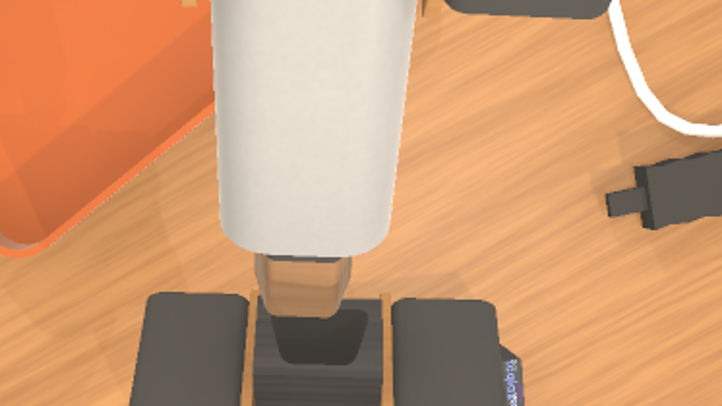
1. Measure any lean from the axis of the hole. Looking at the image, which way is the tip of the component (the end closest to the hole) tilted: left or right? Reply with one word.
left
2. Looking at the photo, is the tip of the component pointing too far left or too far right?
It's pointing too far left.
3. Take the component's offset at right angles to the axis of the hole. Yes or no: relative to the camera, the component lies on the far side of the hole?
Yes
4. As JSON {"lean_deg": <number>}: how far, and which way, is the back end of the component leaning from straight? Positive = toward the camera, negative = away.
{"lean_deg": -7.3}
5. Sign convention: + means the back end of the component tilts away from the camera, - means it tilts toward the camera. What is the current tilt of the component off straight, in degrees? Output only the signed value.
+7.3
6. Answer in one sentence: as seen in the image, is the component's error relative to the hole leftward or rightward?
Its error is leftward.
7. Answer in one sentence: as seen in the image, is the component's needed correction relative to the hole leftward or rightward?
Its needed correction is rightward.
